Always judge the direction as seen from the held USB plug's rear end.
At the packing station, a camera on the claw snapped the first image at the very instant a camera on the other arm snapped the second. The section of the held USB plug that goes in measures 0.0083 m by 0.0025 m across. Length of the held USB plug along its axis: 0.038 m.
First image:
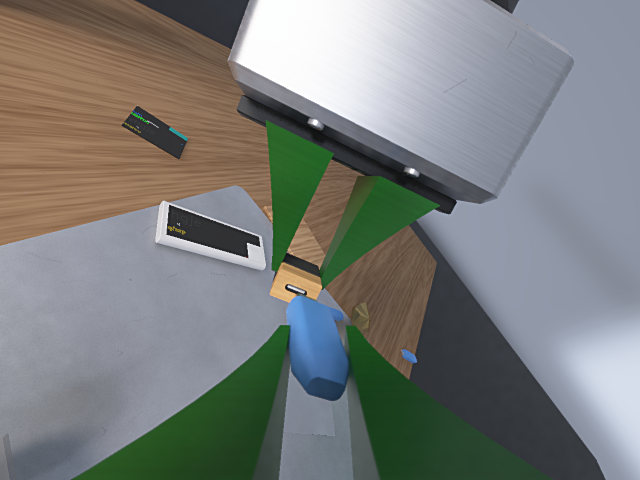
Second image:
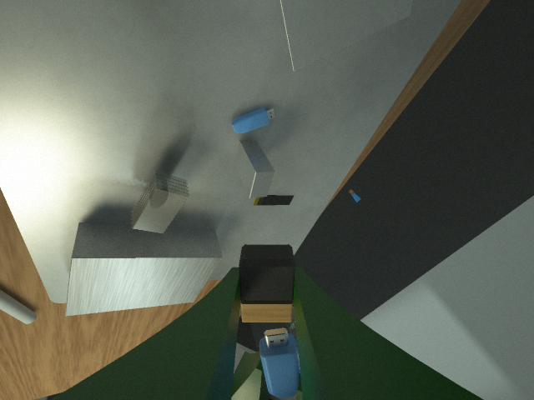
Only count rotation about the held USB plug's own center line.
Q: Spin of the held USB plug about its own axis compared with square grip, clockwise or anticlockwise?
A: clockwise
